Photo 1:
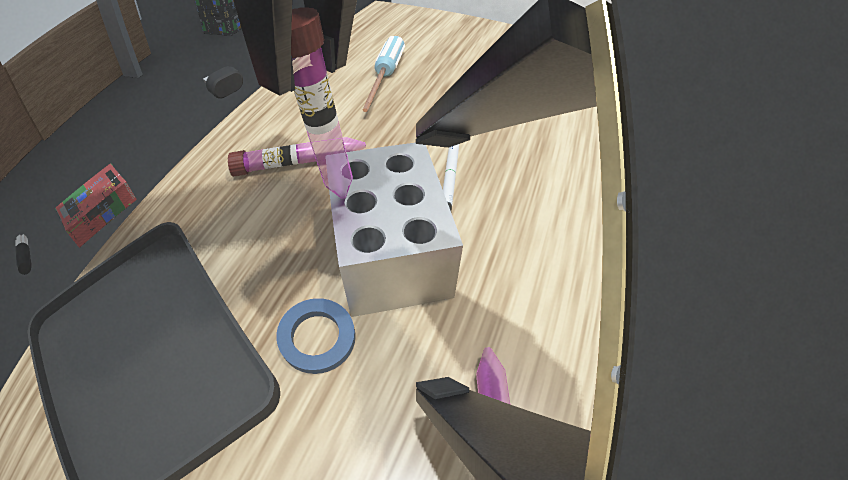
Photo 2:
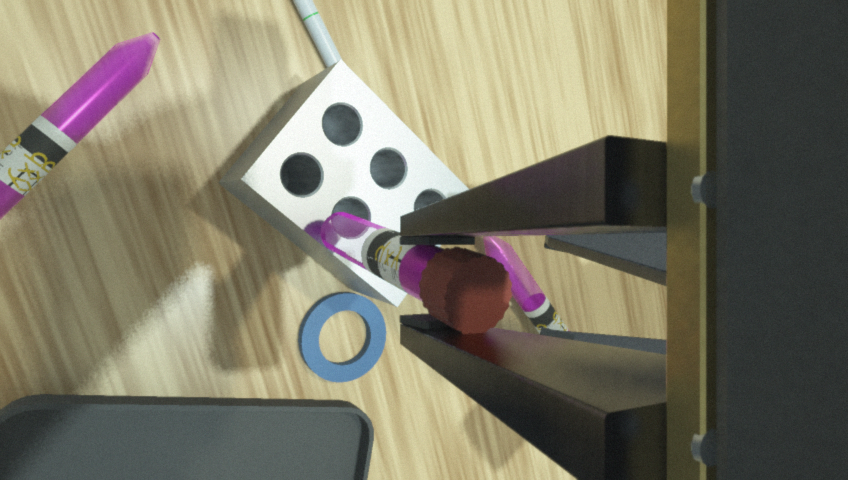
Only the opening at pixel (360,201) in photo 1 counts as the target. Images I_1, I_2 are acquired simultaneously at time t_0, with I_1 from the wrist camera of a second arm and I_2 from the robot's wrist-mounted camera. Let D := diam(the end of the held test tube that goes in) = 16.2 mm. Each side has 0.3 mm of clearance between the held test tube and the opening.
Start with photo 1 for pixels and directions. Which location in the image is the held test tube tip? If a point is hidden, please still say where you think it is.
[343, 196]
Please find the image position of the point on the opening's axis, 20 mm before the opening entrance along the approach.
[357, 175]
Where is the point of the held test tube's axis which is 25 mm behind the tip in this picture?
[334, 166]
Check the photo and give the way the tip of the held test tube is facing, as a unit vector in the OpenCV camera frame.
[0.04, 0.55, 0.84]
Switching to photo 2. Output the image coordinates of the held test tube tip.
[327, 226]
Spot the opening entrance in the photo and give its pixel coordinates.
[351, 217]
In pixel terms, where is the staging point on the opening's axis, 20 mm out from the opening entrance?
[370, 219]
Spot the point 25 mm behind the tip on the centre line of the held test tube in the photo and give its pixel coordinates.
[349, 236]
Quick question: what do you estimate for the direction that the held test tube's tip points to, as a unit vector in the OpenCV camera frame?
[-0.46, -0.18, 0.87]
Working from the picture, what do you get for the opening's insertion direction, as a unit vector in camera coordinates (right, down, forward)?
[-0.46, -0.07, 0.88]
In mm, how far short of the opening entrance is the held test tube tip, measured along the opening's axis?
0.4 mm
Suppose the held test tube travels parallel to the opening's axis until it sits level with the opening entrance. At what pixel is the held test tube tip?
[327, 226]
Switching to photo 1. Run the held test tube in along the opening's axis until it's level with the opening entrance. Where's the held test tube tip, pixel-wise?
[343, 196]
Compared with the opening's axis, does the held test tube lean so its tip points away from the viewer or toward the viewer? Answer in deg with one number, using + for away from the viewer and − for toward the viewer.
4
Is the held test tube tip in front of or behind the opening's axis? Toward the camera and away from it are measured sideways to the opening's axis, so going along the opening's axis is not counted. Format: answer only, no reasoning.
Behind
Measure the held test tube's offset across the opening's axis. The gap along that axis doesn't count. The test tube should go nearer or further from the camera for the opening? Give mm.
Nearer, 5.8 mm.
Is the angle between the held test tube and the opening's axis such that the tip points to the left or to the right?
Right
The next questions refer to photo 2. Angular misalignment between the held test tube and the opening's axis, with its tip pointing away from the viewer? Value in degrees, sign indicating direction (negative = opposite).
0
